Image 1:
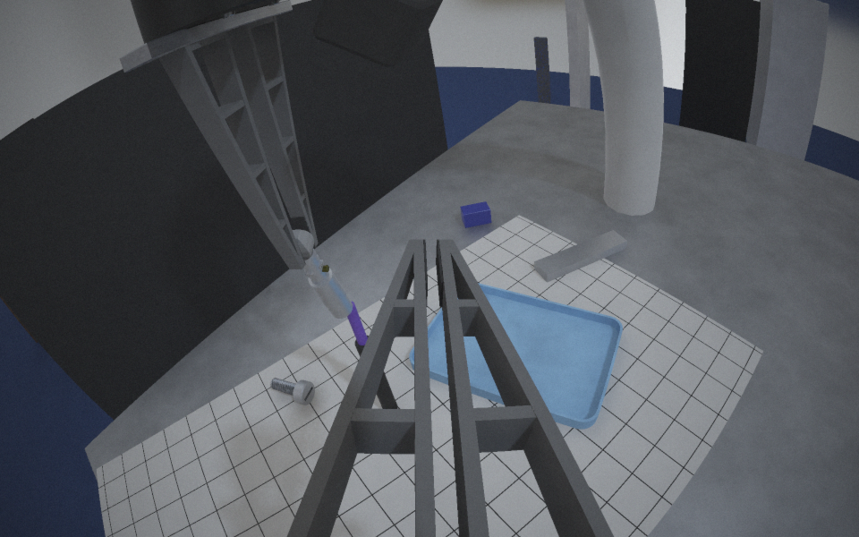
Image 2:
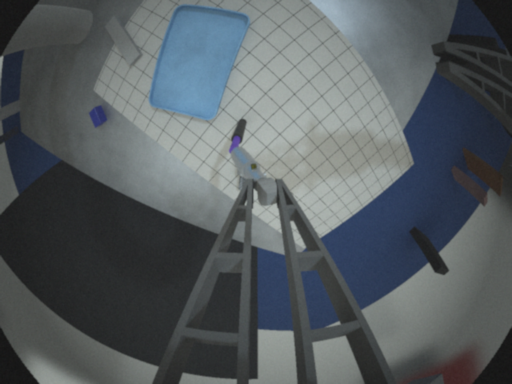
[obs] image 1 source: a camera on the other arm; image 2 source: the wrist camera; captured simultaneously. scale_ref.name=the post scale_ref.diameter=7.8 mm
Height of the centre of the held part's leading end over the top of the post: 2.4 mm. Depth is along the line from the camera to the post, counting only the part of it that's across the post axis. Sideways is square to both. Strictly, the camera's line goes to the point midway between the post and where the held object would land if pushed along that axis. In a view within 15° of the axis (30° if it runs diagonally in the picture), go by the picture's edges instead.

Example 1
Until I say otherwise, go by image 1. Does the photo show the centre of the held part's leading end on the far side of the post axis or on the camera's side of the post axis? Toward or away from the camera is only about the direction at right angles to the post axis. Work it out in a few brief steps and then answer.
Image 1: leading end at (341, 308), post at (348, 305)
Image 2: leading end at (238, 154), post at (233, 150)
Let g be the gap along the axis, d the offset away from image 1's camera, and s the offset to the right in image 1
s ≈ -5.1 mm
In image 1 it looks -0.2 mm out along the axis: 0.76 g + 0.65 d + 0.01 s = -0.2
In image 2 it looks 5.9 mm across the axis (right is positive): -0.61 d - 0.8 s = 5.9
Solving: g = 2.4 mm, d = -3.0 mm
=> Camera's side
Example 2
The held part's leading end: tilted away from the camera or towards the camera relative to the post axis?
Away
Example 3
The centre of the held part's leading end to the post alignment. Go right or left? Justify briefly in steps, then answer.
Leading end at (341, 308), post at (348, 305)
Gap along the axis ≈ 2.4 mm
Pushed straight on, it lands at (342, 310)
Its miss has a component of 7.8 px left
Scale that way ≈ 1.52 px/mm
Offset = 7.8 / 1.52 = 5.1 mm
=> Right
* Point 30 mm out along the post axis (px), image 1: (335, 270)
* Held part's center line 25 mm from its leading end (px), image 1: (328, 289)
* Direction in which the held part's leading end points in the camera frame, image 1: [0.16, 0.52, 0.84]
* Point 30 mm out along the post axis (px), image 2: (228, 164)
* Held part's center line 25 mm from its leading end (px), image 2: (245, 163)
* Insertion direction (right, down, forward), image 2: [0.00, -0.56, 0.83]
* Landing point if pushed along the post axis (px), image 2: (238, 153)
